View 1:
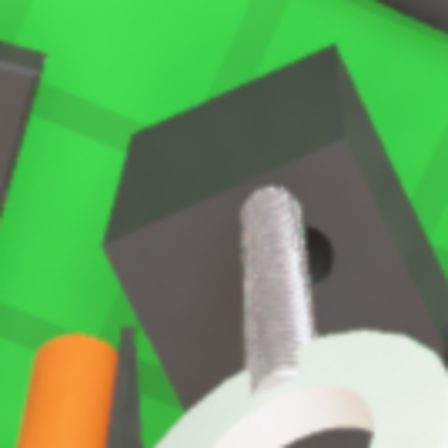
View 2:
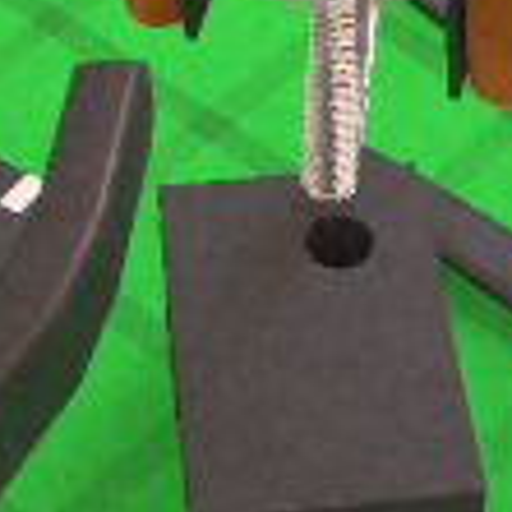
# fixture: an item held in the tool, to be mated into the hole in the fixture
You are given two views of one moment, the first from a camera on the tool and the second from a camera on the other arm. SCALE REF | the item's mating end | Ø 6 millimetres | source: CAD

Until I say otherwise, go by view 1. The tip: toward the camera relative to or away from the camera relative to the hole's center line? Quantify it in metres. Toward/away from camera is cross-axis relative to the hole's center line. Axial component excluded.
toward, 0.006 m
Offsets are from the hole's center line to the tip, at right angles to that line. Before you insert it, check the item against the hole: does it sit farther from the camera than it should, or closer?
Closer
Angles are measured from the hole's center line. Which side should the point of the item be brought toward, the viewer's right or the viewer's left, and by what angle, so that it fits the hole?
The viewer's right, 2.7°
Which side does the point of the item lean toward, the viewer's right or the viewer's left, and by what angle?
The viewer's left, 2.7°
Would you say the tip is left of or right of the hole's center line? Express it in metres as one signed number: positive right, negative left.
-0.003
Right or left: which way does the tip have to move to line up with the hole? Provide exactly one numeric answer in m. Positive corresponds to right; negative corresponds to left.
0.003
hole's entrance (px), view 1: (299, 258)
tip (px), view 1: (270, 213)
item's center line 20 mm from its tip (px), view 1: (279, 325)
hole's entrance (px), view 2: (338, 241)
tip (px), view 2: (328, 181)
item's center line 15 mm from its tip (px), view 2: (337, 82)
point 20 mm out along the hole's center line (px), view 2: (342, 106)
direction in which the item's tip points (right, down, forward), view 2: [-0.06, 0.64, 0.77]
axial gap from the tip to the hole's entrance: 0.002 m
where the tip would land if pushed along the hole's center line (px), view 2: (328, 193)
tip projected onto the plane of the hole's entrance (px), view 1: (271, 204)
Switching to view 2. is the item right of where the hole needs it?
no
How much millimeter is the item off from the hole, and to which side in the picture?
1 mm to the left
